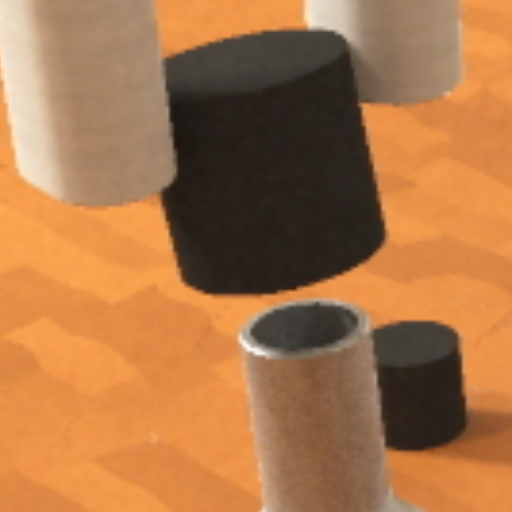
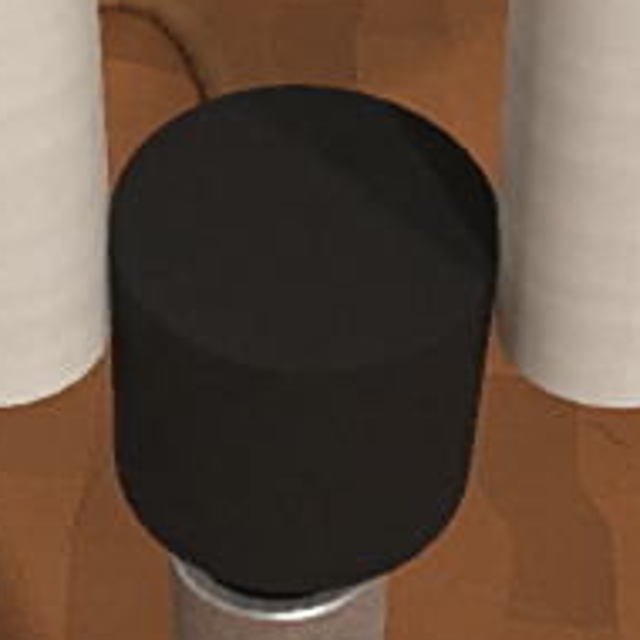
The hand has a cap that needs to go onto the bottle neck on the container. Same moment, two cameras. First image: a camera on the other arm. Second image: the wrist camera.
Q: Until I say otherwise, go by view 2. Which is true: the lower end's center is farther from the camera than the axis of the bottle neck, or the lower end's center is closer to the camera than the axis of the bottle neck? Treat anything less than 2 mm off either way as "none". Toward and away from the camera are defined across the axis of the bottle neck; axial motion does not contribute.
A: none
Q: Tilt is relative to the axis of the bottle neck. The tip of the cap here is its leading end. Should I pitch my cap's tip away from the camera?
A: No.
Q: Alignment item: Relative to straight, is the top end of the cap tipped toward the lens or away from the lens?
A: The top end is tipped 6° toward the lens.
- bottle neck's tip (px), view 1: [304, 326]
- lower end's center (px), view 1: [284, 256]
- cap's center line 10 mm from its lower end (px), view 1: [256, 138]
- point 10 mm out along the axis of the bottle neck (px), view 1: [289, 213]
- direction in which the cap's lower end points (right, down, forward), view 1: [0.18, 0.84, 0.52]
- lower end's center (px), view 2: [292, 451]
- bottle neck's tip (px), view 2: [278, 533]
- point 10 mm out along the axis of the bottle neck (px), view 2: [277, 389]
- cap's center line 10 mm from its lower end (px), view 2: [300, 314]
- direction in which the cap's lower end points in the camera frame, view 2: [-0.04, 0.63, 0.77]
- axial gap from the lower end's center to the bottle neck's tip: 6.4 mm
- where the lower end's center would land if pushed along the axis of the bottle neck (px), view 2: [292, 541]
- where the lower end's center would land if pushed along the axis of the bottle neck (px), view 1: [293, 327]
